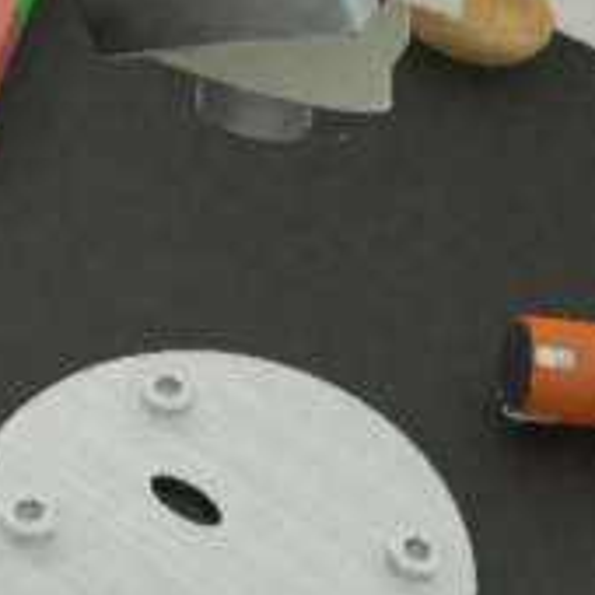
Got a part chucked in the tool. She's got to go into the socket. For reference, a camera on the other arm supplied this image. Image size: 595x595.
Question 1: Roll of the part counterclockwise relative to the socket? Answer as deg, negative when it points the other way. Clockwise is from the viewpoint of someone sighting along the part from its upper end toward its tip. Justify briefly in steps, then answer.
Across its tip, its midline runs from [198, 106] to [302, 134]
Matched to the socket, that would run from [206, 97] to [295, 144]
So it's rolled about 21° counterclockwise
So: 21

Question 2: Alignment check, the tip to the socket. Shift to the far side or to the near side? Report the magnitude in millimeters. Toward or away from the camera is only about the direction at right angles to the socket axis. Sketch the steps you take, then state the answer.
Tip at [250, 120], socket at [186, 500]
Gap along the axis ≈ 54.7 mm
Pushed straight in, it lands at [174, 510]
Its miss has a component of 12.6 px to the near side
Scale that way ≈ 6.7 px/mm
Offset = 12.6 / 6.7 = 1.9 mm
So: far side, 1.9 mm

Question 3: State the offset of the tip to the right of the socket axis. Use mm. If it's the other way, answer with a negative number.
-1.1
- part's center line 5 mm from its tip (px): [259, 73]
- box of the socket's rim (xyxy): [150, 474, 222, 526]
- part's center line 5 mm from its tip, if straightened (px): [259, 72]
